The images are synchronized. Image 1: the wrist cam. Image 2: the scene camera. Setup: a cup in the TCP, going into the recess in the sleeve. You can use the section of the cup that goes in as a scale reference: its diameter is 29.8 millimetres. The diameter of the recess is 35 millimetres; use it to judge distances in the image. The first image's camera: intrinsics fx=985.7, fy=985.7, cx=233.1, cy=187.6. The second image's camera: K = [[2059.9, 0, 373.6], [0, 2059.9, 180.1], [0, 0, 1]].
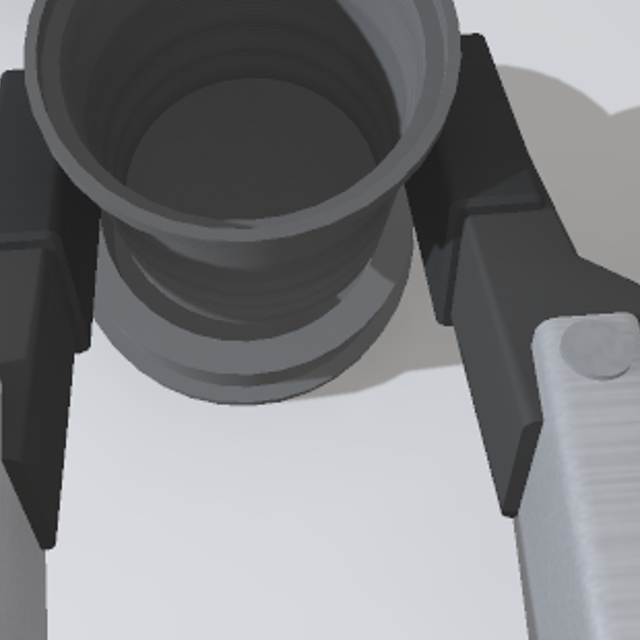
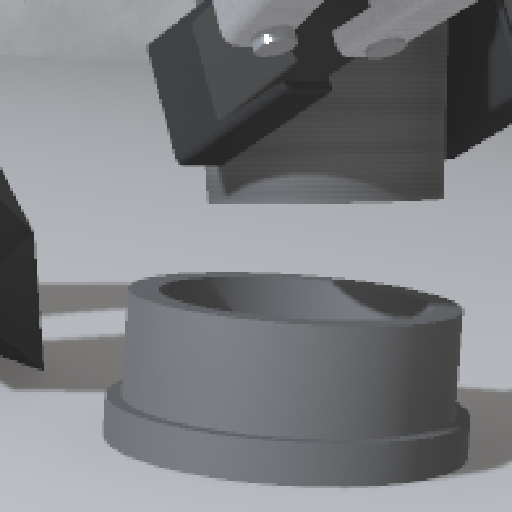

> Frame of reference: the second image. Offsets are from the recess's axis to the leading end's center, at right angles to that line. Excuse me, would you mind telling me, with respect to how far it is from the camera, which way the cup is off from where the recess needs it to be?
Too near the camera
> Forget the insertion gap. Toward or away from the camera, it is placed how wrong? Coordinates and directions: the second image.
Too much toward the camera
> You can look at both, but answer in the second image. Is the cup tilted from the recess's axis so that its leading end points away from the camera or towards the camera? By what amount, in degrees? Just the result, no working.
4° towards
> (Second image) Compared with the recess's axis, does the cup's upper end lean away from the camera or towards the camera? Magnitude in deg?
4° away
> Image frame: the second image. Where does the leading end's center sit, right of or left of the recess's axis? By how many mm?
2.9 mm right
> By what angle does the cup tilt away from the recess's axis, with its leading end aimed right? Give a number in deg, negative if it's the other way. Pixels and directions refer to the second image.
5
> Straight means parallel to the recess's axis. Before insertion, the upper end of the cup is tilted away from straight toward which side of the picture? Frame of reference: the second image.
Left
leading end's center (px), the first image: (251, 192)
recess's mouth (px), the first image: (241, 199)
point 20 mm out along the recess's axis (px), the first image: (239, 144)
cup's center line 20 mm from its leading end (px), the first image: (245, 105)
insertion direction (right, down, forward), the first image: [0.02, 0.30, 0.95]
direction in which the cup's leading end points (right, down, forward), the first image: [0.05, 0.40, 0.91]
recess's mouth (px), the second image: (296, 297)
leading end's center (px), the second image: (325, 200)
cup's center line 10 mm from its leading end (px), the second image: (324, 121)
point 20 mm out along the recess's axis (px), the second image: (307, 141)
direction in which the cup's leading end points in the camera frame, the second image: [0.02, 1.00, 0.02]
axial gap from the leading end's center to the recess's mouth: 12.8 mm
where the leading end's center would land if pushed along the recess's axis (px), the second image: (318, 300)
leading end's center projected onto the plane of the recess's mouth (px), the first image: (251, 223)
